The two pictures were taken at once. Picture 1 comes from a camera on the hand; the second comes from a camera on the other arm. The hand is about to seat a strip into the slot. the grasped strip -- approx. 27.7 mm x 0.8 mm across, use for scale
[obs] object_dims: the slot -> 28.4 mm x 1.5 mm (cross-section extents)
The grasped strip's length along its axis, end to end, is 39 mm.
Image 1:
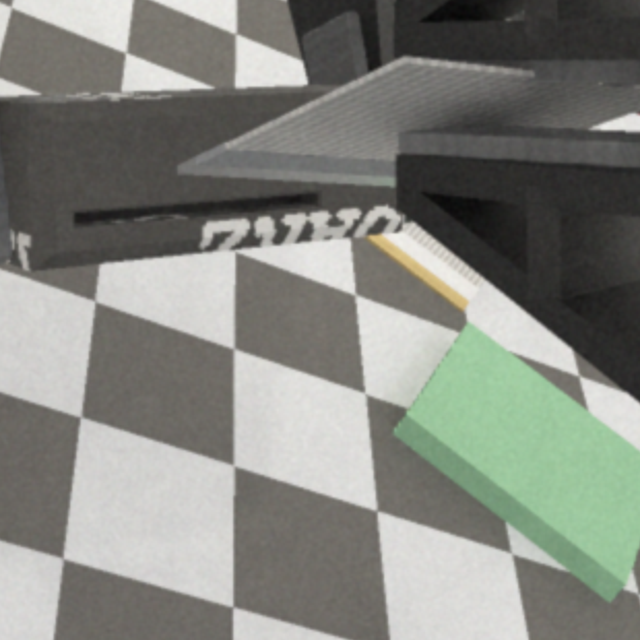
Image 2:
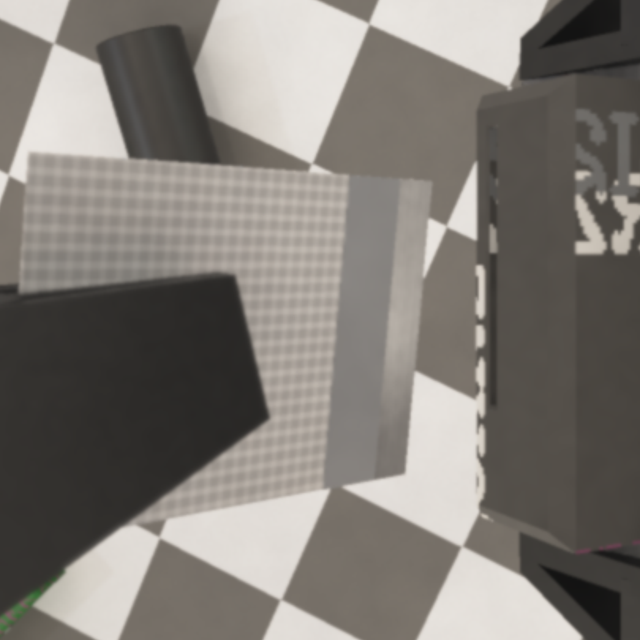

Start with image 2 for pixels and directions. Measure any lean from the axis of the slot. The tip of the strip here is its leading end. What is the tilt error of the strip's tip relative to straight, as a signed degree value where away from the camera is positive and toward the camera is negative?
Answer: +16°
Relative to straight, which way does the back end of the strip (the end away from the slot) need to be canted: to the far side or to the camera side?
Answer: Far side
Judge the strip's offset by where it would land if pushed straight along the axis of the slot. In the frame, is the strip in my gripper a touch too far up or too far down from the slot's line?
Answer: down
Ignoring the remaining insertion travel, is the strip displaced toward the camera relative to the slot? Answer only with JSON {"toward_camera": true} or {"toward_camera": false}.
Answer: {"toward_camera": true}
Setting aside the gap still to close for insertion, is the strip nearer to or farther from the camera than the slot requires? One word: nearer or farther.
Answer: nearer
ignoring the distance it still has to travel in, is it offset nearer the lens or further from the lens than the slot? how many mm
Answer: nearer the lens, 3.5 mm
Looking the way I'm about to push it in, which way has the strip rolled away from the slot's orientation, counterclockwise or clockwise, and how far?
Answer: Clockwise, 7°.
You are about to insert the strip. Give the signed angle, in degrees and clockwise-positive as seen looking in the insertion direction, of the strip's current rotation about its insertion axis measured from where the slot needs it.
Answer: +7°
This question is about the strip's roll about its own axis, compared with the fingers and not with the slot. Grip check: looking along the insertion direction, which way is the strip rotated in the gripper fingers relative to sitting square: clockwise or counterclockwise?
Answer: Clockwise
